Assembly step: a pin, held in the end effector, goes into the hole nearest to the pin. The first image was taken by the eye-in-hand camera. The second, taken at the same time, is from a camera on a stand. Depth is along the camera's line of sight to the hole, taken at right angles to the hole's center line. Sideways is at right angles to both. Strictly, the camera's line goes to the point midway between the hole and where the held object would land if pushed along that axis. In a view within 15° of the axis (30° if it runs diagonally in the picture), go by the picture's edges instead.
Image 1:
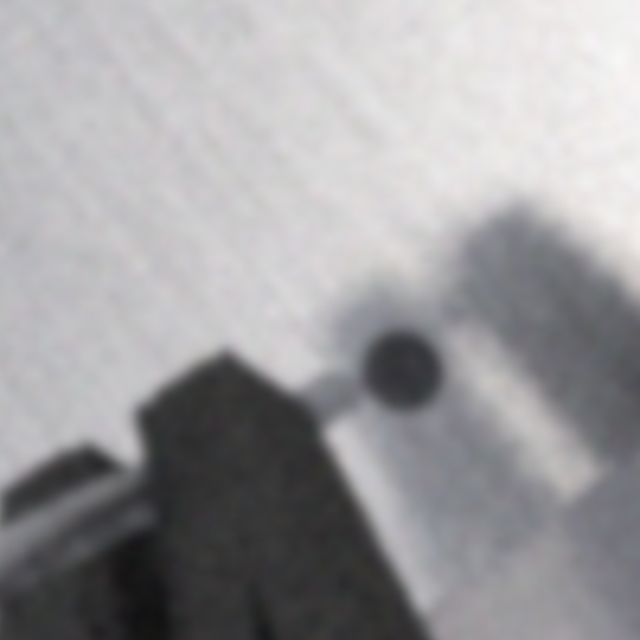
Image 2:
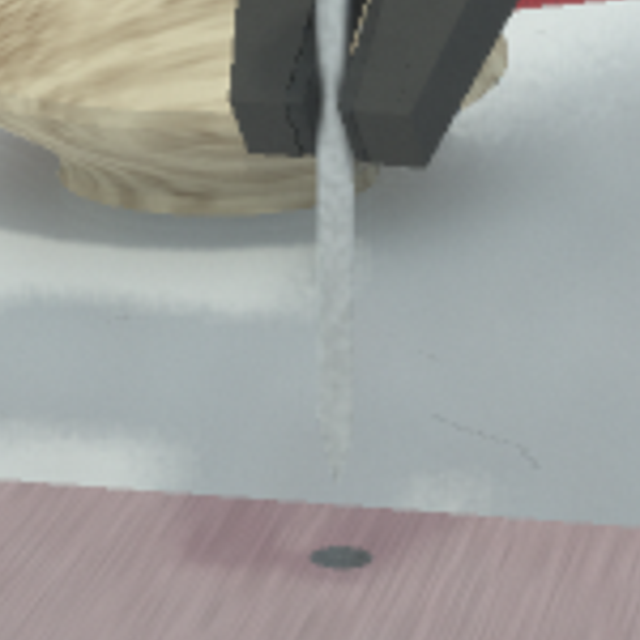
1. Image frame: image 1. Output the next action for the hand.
It's lined up and straight, so push it straight in.
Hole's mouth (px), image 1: [402, 371]
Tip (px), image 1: [363, 381]
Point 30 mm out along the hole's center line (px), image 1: [214, 467]
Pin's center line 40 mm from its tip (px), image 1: [79, 524]
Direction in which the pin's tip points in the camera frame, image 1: [0.51, -0.19, 0.84]
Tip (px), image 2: [337, 482]
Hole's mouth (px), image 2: [341, 557]
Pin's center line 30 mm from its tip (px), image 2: [334, 115]
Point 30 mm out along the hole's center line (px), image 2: [338, 193]
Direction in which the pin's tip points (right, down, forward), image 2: [0.02, 0.99, 0.13]
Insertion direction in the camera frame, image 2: [0.02, 0.99, 0.13]
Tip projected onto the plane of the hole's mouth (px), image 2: [338, 559]
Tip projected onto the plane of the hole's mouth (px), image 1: [398, 363]
